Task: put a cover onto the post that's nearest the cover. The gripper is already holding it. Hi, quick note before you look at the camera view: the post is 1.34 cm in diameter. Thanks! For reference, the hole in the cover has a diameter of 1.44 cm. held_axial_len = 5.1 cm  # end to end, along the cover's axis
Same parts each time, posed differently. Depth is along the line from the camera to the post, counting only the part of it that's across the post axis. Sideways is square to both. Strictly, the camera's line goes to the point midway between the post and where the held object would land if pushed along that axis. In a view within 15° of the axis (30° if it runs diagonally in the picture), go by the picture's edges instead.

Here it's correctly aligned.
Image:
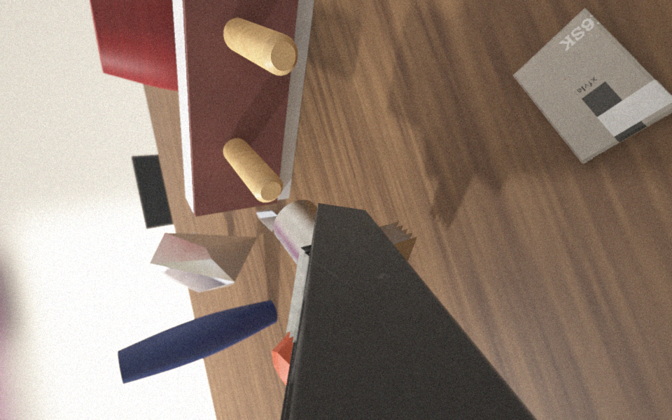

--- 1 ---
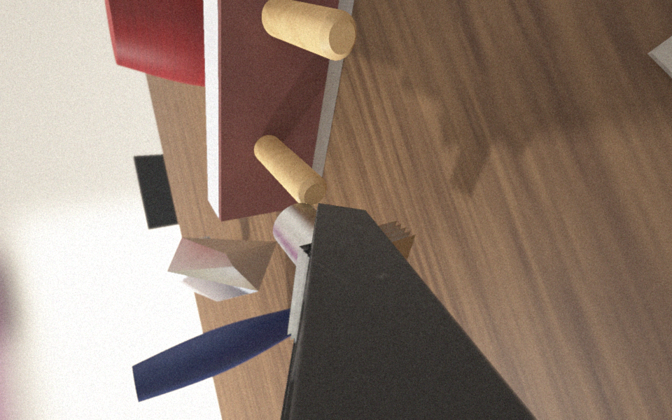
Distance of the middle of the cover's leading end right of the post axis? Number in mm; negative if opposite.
-13.1
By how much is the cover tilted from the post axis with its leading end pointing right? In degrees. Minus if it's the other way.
-2
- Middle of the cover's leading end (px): [295, 224]
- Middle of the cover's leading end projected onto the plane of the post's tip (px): [294, 223]

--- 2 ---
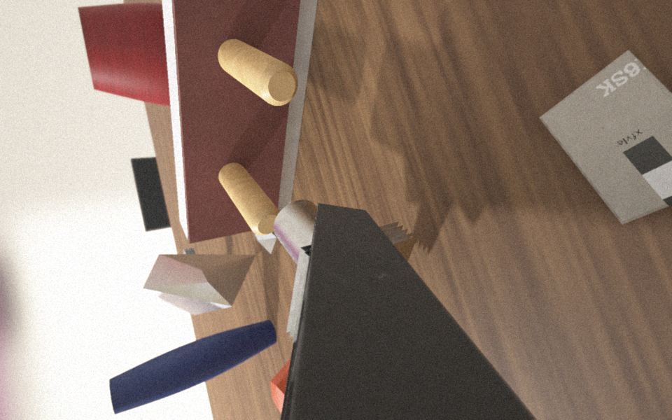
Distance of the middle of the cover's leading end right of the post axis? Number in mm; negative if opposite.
9.1
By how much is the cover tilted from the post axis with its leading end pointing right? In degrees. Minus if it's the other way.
0
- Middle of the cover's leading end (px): [296, 220]
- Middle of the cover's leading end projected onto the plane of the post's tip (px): [285, 207]

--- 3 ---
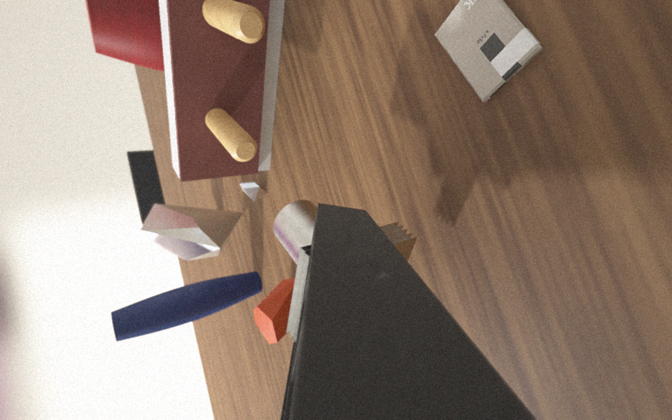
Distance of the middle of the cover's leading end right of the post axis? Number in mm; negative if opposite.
-3.8
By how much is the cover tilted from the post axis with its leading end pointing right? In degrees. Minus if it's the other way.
0
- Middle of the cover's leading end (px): [296, 220]
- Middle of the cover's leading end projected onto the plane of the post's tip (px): [244, 161]

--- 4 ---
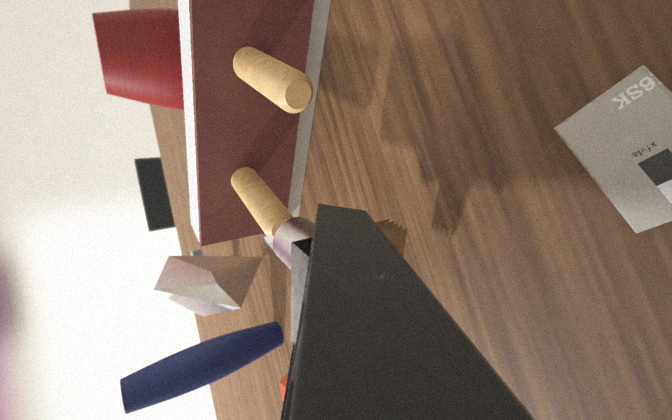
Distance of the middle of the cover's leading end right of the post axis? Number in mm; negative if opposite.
1.5
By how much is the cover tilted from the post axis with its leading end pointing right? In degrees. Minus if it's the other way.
-7
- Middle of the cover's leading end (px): [294, 238]
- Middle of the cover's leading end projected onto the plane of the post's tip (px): [286, 227]
